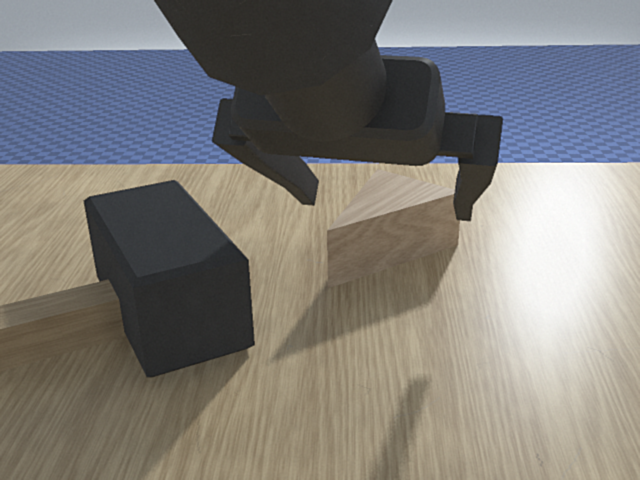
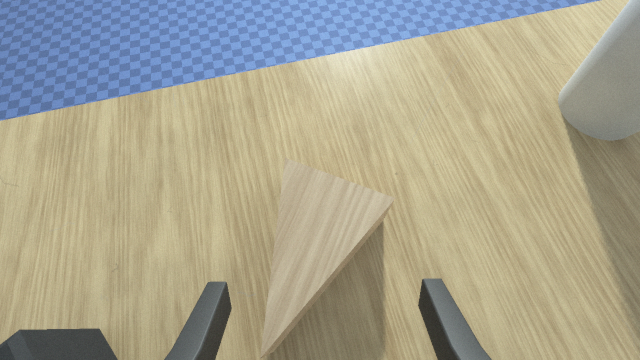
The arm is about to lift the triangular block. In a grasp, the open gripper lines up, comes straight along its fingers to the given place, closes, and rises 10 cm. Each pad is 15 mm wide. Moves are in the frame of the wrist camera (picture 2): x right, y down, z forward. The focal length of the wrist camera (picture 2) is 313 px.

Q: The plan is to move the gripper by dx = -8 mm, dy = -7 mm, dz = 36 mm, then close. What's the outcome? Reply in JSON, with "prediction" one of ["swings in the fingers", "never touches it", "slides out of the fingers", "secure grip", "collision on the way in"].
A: {"prediction": "secure grip"}
